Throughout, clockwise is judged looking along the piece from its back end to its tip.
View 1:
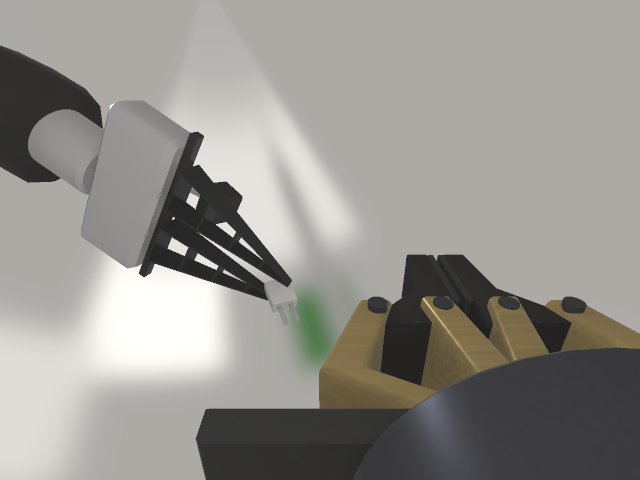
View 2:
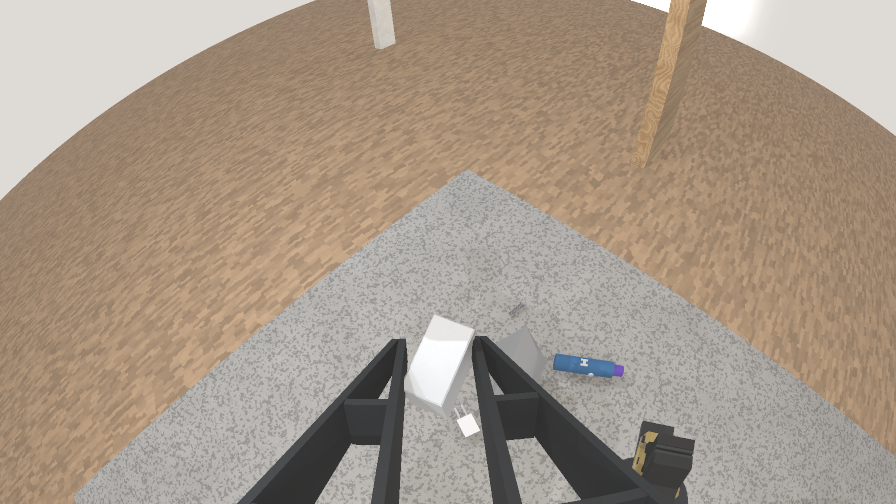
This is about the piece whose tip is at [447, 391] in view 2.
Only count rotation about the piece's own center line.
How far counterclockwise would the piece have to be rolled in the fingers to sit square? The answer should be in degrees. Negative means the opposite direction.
26

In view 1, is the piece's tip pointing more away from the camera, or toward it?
toward
